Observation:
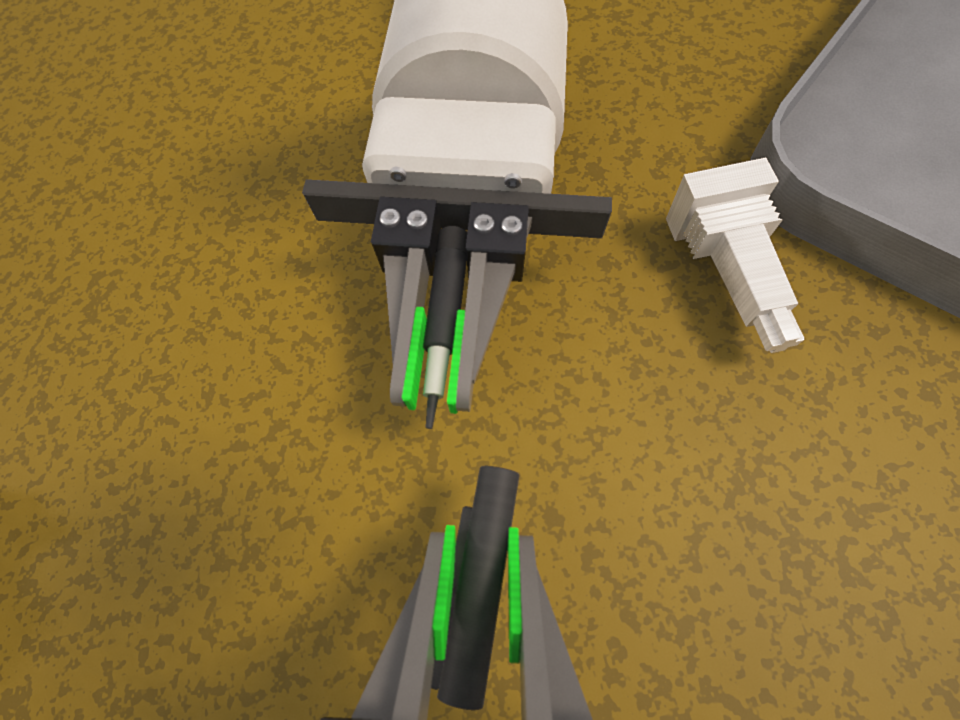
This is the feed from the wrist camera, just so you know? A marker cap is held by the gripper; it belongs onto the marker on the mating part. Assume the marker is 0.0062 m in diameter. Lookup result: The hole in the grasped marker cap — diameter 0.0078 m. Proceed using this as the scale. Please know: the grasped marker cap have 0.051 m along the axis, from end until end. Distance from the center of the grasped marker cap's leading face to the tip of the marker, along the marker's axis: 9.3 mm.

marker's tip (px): [428, 428]
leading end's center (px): [499, 470]
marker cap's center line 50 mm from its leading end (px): [461, 695]
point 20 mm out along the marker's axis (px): [418, 506]
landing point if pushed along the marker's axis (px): [502, 434]
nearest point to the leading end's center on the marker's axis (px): [424, 463]
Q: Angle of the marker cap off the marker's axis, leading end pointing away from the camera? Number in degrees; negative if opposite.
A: 0
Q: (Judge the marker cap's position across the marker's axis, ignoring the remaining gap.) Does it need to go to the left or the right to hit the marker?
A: left
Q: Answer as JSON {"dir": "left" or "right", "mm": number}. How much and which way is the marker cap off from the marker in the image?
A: {"dir": "right", "mm": 19.6}
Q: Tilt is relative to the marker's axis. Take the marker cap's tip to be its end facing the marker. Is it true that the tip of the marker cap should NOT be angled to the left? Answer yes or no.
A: no
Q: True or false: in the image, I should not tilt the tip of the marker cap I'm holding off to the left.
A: False
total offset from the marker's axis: 19.6 mm
